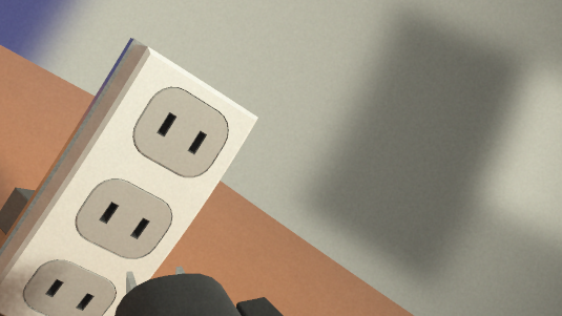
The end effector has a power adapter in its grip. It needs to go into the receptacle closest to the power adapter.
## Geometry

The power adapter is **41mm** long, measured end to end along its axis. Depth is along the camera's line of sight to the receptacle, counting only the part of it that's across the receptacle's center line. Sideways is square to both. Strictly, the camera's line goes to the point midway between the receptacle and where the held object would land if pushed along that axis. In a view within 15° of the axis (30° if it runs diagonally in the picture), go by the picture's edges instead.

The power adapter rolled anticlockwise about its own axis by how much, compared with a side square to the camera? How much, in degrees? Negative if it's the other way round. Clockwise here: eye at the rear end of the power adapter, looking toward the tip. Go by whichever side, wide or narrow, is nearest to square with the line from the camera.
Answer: -20
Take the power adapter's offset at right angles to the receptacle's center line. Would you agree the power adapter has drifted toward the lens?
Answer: Yes
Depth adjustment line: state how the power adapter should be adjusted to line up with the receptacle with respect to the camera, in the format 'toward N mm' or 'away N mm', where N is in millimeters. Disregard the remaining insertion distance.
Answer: away 0.7 mm
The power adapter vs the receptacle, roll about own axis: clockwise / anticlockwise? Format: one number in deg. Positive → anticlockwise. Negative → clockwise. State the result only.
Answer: +33
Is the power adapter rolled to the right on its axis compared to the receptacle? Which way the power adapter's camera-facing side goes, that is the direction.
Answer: No
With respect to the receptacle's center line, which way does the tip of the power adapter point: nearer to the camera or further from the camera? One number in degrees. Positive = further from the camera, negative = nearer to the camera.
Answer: +1
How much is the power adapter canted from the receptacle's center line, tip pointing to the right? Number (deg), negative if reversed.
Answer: +1
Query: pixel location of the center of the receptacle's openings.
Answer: (124, 220)
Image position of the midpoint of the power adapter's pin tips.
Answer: (153, 278)
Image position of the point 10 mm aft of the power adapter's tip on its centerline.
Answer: (161, 299)
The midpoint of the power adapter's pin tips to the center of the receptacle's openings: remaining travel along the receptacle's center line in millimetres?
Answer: 38.8 mm
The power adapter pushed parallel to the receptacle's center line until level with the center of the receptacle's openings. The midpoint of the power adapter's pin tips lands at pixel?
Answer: (127, 217)
